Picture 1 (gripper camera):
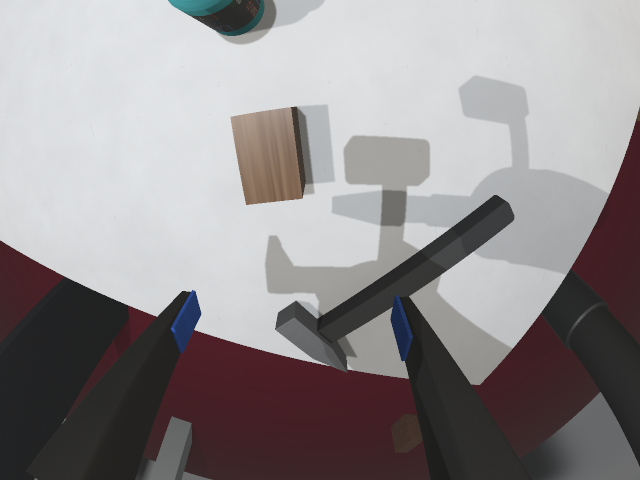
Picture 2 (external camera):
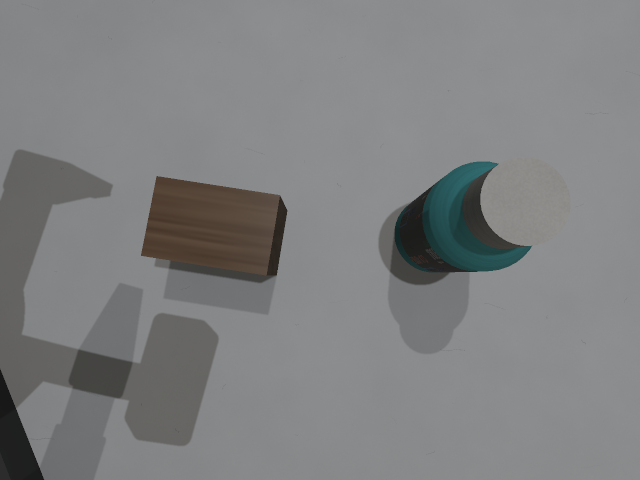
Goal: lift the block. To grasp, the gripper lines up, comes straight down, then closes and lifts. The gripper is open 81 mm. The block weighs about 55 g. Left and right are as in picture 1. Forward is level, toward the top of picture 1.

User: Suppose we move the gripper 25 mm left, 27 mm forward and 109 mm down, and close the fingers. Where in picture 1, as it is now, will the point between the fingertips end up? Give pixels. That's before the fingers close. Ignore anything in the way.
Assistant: (269, 174)

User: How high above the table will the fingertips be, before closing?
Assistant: 18 mm

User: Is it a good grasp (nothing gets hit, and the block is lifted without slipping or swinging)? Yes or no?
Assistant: Yes

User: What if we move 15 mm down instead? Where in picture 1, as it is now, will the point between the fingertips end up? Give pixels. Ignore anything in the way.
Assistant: (295, 285)
